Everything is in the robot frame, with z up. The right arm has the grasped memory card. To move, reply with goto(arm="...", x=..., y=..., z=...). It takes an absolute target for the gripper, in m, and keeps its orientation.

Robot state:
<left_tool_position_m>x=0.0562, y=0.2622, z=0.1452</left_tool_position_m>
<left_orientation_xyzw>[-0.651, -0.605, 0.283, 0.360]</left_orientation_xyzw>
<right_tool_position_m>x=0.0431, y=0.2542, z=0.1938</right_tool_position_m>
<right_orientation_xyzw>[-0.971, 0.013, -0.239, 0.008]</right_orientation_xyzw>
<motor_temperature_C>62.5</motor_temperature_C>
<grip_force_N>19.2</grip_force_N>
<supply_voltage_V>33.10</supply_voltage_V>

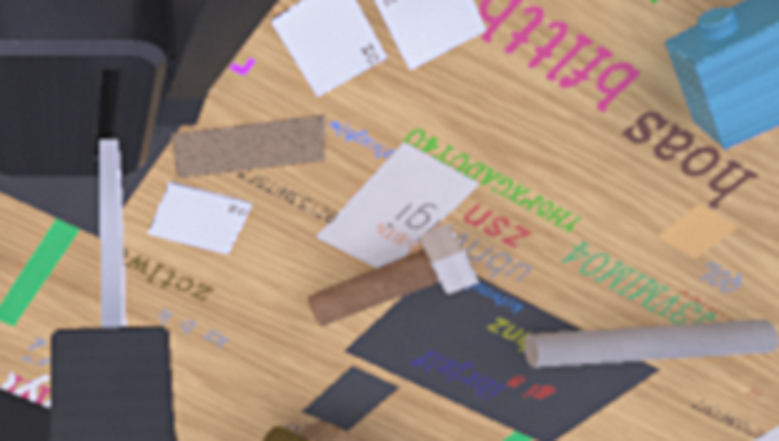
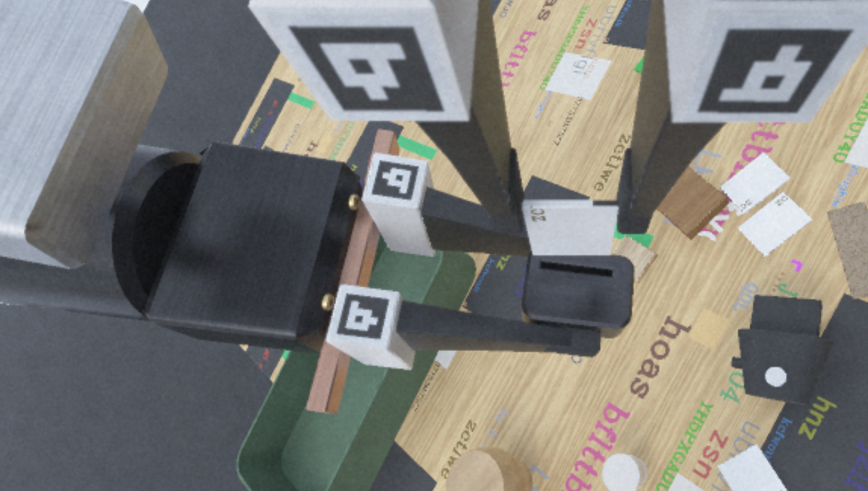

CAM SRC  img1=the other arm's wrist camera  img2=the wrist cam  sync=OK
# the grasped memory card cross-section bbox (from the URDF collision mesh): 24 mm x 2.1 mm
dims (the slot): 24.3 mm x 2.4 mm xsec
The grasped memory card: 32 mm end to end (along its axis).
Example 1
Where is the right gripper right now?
x=0.0431, y=0.2542, z=0.1938
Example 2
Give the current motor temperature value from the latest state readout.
62.5 C
